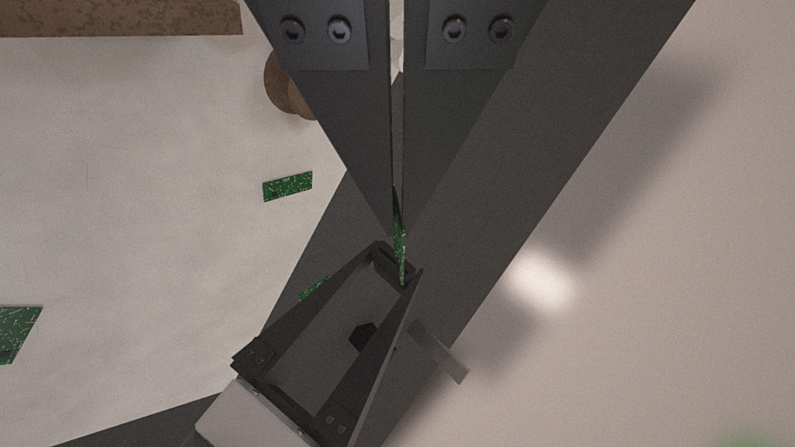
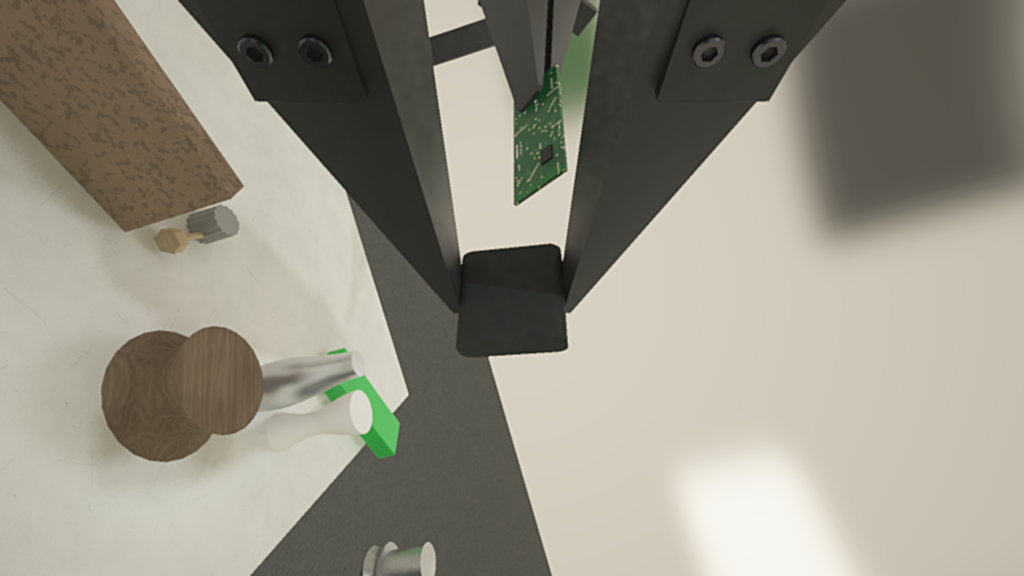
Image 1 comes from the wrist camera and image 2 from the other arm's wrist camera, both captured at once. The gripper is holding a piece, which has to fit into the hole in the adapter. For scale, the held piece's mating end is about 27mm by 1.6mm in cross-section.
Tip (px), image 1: x=398, y=264
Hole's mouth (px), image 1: x=393, y=260
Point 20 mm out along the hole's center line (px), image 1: x=392, y=247
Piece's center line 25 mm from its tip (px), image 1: x=398, y=247
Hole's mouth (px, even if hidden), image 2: x=512, y=253
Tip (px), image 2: x=539, y=189
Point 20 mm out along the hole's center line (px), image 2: x=512, y=212
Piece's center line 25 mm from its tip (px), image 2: x=537, y=145
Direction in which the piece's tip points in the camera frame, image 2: [0.00, 0.85, -0.52]
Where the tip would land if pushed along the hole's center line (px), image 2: x=541, y=238
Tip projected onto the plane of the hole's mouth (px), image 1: x=398, y=278
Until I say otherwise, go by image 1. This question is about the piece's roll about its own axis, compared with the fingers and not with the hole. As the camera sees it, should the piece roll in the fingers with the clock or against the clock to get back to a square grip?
with the clock
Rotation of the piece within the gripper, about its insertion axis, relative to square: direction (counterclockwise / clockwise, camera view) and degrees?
counterclockwise, 10°
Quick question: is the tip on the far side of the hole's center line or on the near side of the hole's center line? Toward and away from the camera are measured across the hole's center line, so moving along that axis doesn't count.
Near side
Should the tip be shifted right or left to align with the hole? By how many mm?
3.3 mm left
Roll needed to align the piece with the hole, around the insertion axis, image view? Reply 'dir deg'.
ccw 36
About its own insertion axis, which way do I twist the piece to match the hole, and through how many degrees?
Counterclockwise, through 36 degrees.
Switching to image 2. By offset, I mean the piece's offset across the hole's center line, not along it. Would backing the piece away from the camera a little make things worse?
No
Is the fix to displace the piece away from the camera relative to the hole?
Yes
